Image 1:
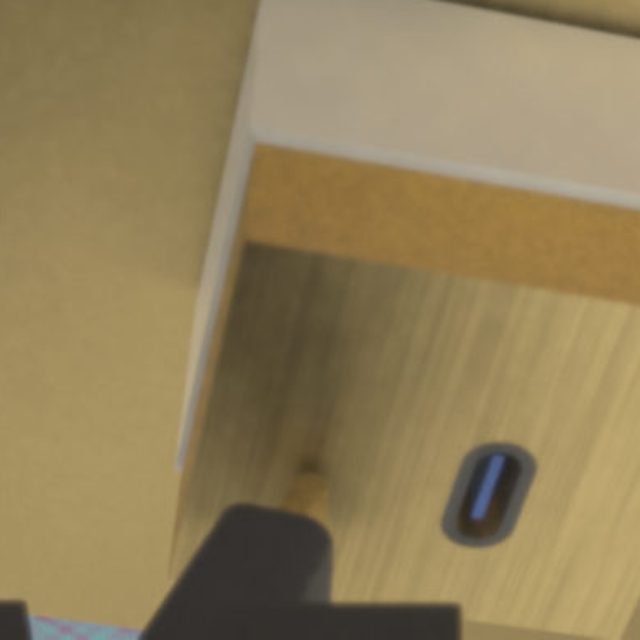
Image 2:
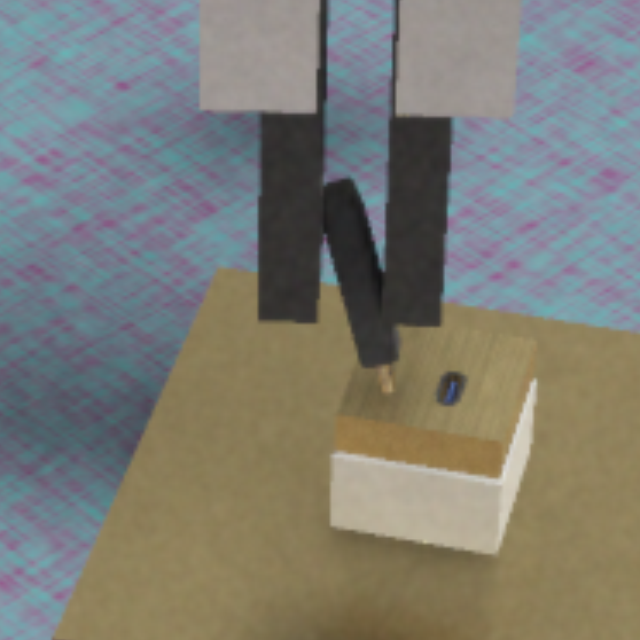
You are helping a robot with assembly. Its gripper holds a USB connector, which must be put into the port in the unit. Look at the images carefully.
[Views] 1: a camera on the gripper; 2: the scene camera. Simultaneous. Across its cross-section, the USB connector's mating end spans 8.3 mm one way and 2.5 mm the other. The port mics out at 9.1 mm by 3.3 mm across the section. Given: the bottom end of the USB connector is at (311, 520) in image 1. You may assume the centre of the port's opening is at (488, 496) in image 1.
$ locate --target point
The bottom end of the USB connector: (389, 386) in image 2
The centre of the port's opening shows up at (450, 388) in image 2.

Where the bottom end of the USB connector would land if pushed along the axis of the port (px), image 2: (389, 390)
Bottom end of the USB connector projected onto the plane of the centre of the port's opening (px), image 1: (311, 507)
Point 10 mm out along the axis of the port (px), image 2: (453, 350)

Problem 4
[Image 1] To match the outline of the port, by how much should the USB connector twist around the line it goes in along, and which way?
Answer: Clockwise, 12°.

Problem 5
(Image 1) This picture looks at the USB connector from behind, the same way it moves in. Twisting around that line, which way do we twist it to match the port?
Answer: Clockwise.
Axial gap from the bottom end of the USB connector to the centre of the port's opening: 1.2 mm
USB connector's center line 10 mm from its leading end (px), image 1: (261, 604)

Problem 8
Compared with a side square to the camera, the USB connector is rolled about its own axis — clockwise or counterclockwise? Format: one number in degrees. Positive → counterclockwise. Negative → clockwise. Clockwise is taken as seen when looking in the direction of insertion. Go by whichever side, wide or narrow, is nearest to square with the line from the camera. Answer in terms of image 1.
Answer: +23

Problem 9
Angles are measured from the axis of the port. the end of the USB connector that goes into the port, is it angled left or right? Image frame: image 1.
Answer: right

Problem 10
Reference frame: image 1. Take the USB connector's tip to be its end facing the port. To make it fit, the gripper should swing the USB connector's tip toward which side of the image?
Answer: Left

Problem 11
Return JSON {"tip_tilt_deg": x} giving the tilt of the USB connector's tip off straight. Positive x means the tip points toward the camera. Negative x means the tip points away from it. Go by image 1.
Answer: {"tip_tilt_deg": -15}

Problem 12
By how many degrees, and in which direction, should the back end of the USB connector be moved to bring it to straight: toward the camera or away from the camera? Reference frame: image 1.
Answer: 15°, away from the camera

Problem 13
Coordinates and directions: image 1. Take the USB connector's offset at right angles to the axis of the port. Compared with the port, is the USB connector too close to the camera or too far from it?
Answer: Too far
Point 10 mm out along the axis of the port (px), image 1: (492, 611)
